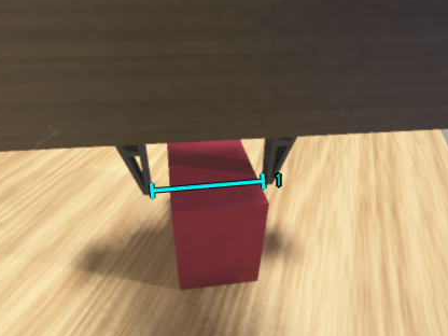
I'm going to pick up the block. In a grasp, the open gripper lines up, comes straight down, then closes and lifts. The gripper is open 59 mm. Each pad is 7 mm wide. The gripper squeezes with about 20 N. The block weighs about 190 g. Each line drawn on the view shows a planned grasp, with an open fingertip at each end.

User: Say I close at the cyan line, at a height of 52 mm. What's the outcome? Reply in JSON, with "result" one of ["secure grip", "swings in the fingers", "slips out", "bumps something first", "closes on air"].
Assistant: {"result": "secure grip"}
